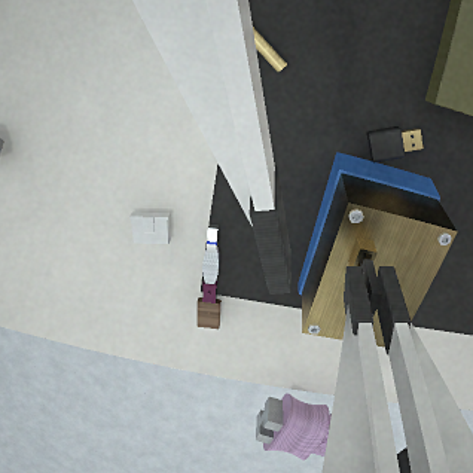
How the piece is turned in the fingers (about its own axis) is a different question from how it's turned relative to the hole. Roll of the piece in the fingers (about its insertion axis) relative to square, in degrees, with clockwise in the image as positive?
13°
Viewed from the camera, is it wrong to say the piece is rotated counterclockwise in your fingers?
Yes
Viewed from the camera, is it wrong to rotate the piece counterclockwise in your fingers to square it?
No
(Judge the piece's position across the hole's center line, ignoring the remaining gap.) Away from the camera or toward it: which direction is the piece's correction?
Toward the camera.
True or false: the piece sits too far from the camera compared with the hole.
True
